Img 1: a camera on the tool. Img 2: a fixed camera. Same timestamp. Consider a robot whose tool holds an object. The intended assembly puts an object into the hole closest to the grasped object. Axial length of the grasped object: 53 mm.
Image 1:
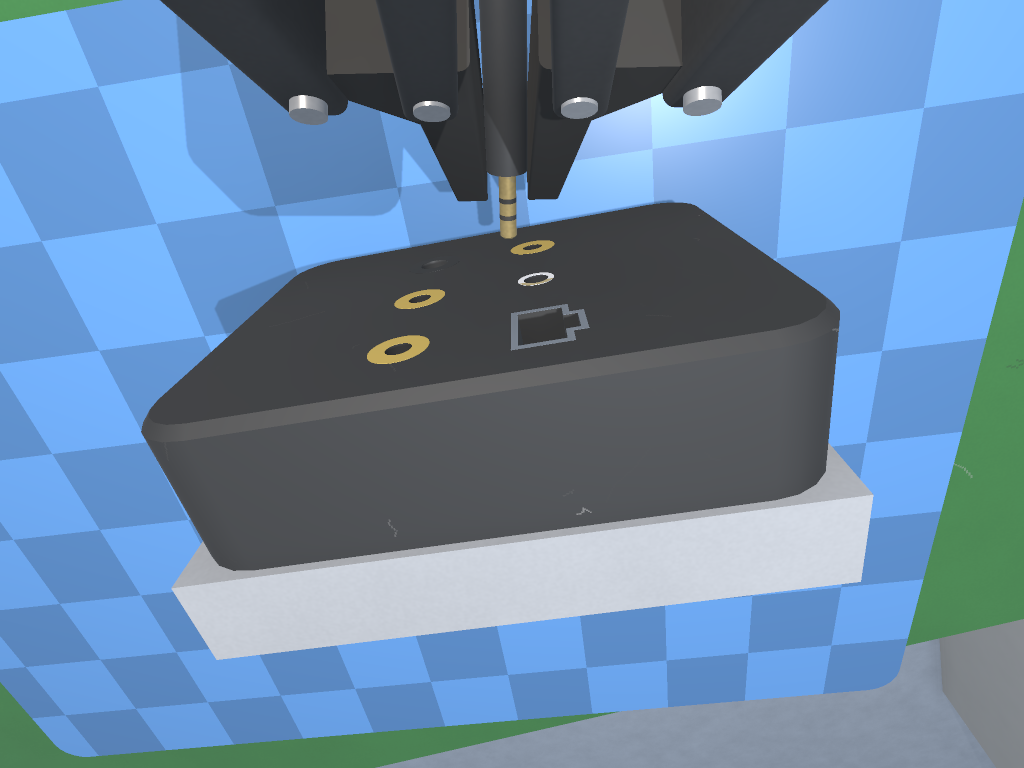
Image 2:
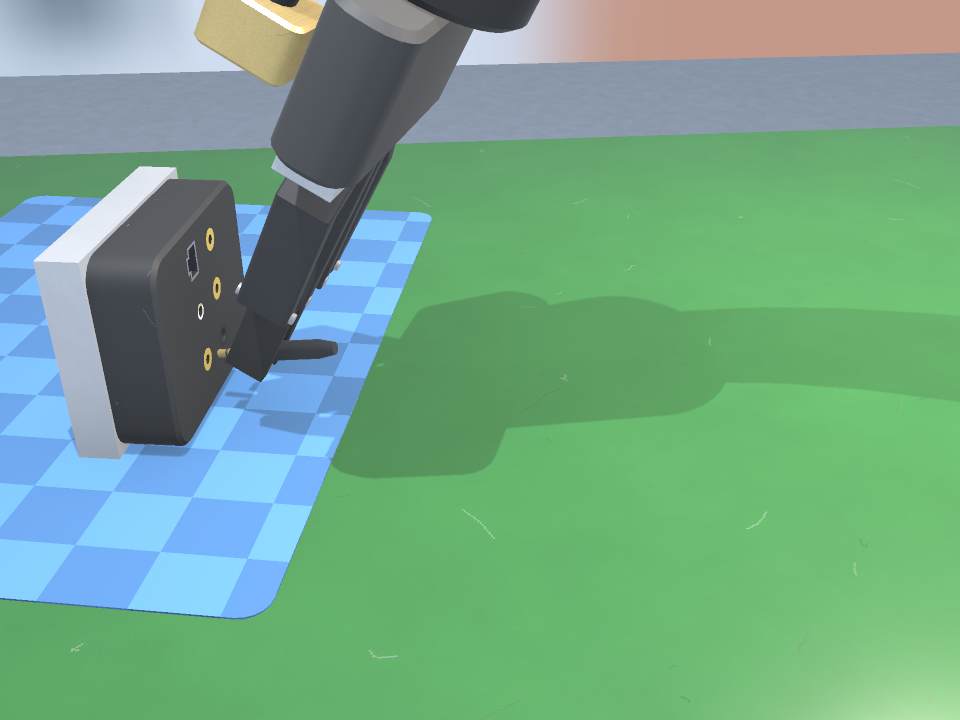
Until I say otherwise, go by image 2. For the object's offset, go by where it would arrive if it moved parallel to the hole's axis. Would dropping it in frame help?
Yes
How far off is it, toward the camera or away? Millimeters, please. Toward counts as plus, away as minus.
-3.8 mm
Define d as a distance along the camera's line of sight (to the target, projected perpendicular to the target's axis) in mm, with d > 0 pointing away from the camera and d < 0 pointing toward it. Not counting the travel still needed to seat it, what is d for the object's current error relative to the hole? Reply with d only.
3.8
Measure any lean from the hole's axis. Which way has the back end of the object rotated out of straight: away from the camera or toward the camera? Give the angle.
Toward the camera, 13°
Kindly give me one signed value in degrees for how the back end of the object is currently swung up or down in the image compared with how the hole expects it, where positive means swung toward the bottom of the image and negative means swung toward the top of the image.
-4°
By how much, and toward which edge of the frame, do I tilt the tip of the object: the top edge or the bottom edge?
4° toward the top edge
